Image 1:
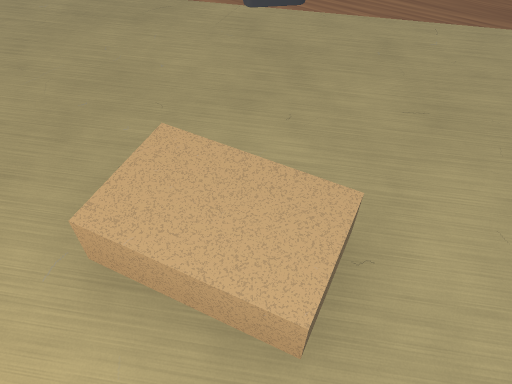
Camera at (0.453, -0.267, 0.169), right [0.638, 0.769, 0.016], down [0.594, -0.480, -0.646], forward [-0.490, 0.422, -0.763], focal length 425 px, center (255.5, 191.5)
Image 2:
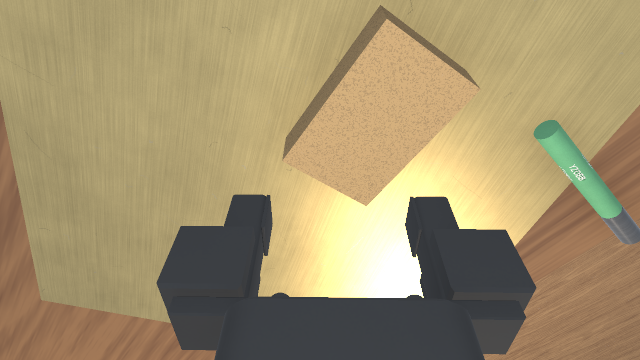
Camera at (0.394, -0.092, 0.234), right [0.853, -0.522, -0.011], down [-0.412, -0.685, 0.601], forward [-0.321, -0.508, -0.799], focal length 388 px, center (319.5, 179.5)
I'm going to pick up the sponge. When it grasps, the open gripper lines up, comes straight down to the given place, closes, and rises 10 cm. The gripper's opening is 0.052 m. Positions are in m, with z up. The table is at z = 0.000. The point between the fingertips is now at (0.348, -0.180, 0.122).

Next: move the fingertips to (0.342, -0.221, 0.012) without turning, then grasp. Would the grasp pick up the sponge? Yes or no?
No

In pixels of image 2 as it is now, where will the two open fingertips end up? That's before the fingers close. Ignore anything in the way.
(318, 144) and (396, 145)
